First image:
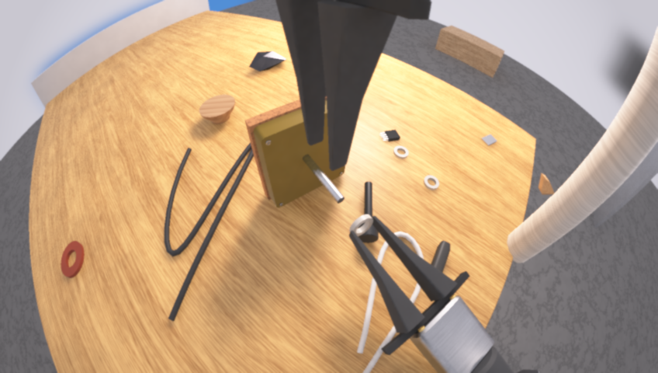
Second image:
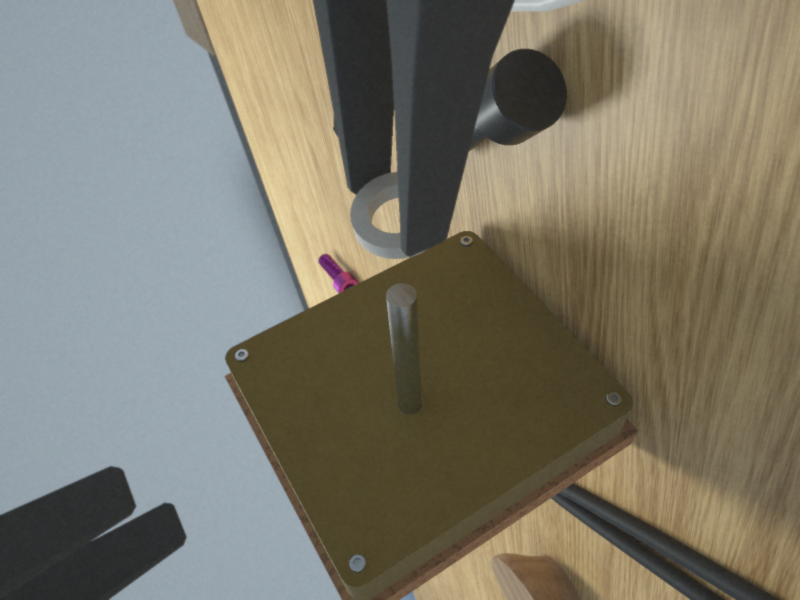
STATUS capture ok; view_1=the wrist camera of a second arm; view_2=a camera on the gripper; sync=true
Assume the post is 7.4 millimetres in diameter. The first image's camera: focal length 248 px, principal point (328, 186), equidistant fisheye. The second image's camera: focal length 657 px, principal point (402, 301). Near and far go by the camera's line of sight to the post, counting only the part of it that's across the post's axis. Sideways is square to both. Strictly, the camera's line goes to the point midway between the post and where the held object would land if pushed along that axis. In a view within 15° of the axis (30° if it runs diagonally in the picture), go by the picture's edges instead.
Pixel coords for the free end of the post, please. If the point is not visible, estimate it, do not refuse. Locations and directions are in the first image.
(341, 200)
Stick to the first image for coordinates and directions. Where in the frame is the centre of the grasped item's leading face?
(359, 223)
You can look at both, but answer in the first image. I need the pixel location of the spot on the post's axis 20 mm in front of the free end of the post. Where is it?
(355, 218)
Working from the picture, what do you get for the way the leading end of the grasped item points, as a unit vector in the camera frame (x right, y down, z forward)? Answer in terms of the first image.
[-0.53, -0.61, 0.59]
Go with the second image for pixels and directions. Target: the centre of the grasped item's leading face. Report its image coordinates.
(400, 220)
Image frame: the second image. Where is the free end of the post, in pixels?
(401, 295)
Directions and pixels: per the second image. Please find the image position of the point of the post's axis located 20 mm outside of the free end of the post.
(396, 239)
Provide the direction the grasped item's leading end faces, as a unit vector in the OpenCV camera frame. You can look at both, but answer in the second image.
[0.15, 0.50, 0.85]
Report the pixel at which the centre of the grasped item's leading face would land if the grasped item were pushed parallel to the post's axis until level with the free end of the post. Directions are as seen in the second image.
(405, 292)
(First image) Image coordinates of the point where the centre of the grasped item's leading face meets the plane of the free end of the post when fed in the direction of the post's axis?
(341, 201)
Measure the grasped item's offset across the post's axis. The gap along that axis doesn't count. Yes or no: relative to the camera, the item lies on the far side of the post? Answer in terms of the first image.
Yes
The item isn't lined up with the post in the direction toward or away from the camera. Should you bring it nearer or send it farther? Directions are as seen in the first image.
Nearer
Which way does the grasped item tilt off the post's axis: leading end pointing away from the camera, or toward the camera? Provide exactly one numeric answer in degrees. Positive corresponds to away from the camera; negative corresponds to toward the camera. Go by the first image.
8.7
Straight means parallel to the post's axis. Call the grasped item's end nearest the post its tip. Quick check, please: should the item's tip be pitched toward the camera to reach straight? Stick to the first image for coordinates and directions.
Yes
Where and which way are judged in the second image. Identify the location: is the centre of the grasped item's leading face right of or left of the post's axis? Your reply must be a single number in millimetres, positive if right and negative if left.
1.1
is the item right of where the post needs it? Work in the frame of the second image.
yes
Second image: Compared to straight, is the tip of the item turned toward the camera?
No
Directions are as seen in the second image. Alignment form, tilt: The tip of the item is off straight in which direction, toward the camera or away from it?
The tip is off straight by 6.1° away from the camera.
